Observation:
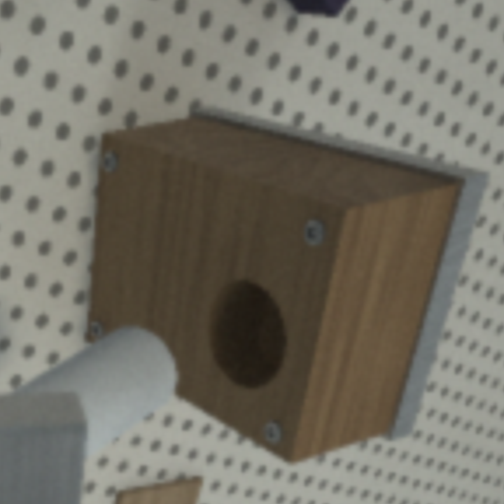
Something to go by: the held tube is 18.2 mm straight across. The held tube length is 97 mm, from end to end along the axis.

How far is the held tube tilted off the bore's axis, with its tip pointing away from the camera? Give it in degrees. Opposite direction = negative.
17

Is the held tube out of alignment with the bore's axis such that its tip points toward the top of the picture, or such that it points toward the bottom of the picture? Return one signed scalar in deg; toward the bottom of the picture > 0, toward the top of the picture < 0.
-11

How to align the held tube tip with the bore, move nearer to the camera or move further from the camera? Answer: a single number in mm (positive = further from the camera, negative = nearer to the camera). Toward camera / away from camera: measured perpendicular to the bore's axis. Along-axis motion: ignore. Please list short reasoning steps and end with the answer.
Tip at (136, 369), bore at (245, 335)
Gap along the axis ≈ 28.0 mm
Pushed straight in, it lands at (245, 340)
Its miss has a component of 1.2 px further from the camera
Scale that way ≈ 3.33 px/mm
Offset = 1.2 / 3.33 = 0.4 mm
=> -0.4

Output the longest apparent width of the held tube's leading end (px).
89 px

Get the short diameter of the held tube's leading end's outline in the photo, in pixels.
72 px

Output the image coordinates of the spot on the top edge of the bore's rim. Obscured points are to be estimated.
(233, 281)

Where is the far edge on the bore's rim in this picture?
(209, 344)

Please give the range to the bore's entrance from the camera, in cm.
22.1 cm

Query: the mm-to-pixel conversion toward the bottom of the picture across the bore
4.7

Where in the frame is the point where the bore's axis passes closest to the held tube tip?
(136, 364)
